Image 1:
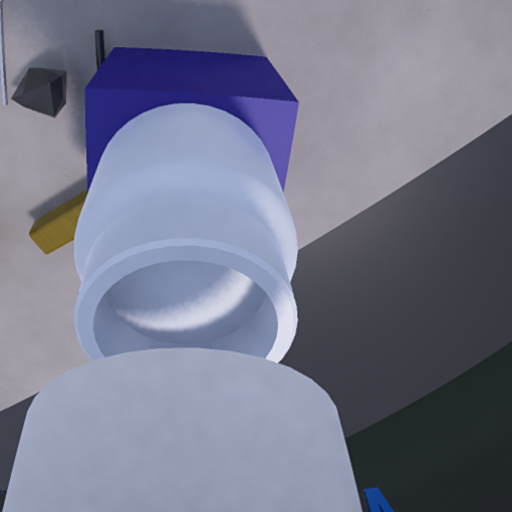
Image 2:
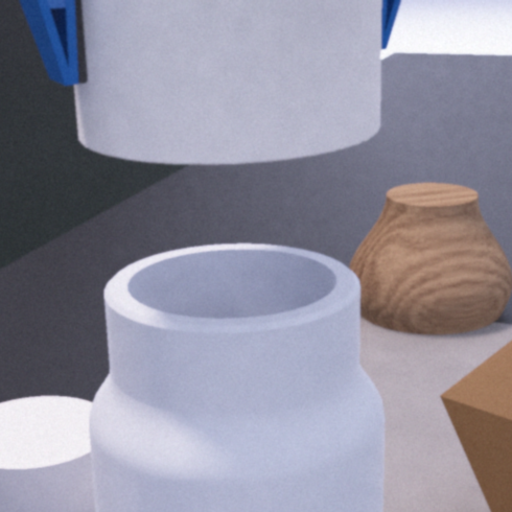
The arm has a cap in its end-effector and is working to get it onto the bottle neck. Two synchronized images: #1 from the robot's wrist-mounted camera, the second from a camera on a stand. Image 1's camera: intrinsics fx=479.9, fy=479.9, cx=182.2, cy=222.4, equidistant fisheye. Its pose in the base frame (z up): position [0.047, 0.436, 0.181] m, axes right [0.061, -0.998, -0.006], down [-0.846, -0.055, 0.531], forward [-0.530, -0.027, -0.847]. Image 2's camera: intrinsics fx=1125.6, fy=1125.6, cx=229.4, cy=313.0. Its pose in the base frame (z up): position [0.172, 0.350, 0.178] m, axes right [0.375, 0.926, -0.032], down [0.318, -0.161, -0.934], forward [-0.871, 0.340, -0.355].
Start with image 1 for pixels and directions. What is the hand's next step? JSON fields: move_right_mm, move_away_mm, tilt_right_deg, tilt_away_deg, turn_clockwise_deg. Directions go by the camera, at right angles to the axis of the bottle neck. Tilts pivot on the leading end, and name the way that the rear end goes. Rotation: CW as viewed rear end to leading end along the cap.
{"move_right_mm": 0.5, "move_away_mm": 0.1, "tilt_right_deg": 0, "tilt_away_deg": 0, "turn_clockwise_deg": 0}
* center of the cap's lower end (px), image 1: (182, 451)
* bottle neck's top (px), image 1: (185, 334)
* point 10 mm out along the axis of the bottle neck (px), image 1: (185, 366)
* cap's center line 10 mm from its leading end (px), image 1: (182, 497)
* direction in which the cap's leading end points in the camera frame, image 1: [0.00, -0.53, 0.85]
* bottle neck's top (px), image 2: (231, 280)
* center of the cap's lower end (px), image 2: (229, 129)
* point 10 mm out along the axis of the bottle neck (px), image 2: (230, 234)
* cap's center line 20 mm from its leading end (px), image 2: (225, 25)
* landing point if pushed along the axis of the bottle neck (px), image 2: (234, 280)
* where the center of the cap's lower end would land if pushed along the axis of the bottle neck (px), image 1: (183, 334)
